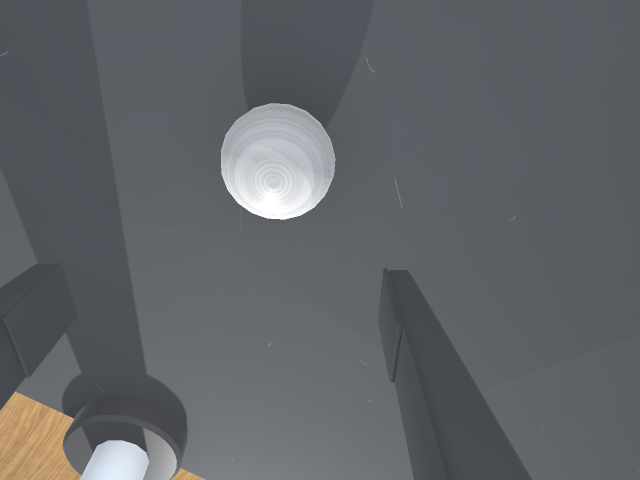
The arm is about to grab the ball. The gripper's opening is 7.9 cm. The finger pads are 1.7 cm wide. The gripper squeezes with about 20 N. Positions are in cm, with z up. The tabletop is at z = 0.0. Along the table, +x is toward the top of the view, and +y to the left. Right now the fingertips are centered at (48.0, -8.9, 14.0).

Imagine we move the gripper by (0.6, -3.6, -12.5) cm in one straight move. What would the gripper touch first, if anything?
The ball

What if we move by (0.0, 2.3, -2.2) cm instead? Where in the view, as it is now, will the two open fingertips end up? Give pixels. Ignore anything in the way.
(32, 248) and (296, 253)

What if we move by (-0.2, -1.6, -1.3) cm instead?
(151, 270) and (429, 275)
